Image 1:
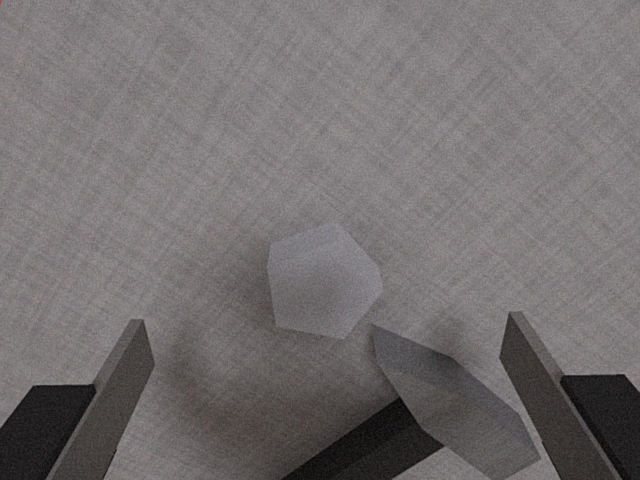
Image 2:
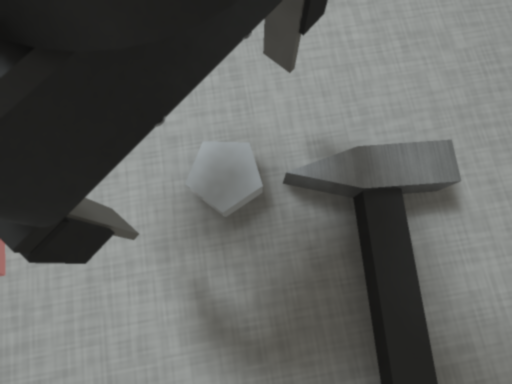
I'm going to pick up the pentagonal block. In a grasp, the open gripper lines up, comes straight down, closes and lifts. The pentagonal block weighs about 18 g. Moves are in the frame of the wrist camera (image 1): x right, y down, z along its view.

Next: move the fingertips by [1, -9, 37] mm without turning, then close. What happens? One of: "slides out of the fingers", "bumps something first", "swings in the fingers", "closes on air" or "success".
success

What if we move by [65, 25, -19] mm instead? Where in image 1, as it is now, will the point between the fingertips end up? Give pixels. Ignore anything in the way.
[596, 459]

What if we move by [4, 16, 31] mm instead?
[336, 362]

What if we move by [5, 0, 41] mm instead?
[338, 313]

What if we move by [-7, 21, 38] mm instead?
[305, 371]

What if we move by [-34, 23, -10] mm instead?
[197, 434]
